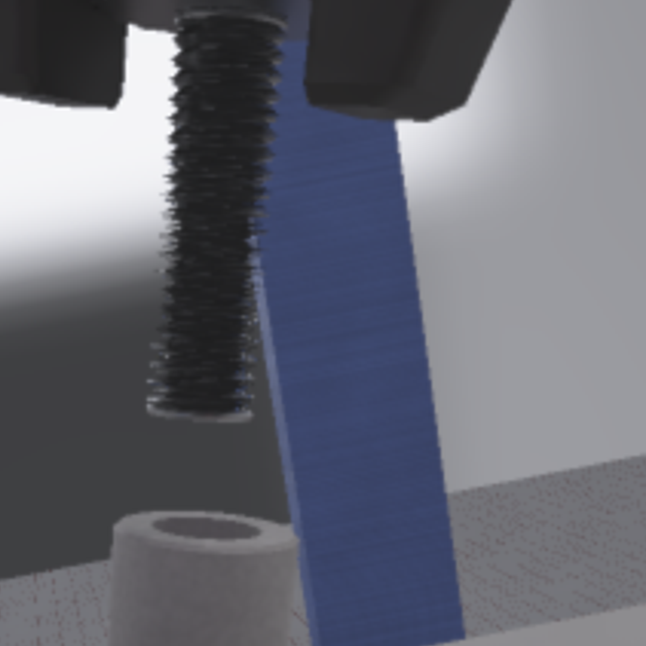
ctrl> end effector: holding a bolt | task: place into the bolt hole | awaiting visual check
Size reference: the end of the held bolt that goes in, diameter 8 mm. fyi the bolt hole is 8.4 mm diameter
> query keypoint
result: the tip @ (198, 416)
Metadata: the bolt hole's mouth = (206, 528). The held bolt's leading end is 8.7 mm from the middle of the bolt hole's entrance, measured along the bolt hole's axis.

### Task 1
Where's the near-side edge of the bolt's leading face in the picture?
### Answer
(198, 420)
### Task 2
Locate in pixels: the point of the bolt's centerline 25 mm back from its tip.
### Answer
(228, 48)
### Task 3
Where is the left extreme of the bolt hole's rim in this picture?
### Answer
(151, 524)
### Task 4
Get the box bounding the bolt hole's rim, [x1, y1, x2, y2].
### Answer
[151, 517, 261, 539]
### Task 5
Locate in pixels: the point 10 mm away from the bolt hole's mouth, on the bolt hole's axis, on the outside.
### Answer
(216, 395)
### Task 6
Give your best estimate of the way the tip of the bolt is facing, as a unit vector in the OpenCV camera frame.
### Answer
[-0.07, 0.97, 0.23]
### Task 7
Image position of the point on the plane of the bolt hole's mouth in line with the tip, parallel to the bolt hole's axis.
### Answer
(190, 533)
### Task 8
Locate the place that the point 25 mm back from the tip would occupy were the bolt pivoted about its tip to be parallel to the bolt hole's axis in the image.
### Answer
(226, 46)
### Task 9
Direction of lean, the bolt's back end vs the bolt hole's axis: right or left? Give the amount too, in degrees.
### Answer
0 deg
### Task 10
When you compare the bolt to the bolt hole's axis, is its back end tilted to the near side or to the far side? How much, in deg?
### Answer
far side, 2 deg
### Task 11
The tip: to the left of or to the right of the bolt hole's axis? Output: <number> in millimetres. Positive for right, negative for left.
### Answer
-1
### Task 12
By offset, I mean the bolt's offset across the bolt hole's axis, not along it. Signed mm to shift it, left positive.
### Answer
-1 mm
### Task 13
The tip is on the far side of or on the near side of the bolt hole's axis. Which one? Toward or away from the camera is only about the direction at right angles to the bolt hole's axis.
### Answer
near side
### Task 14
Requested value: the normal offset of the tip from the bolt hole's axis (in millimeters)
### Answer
3 mm
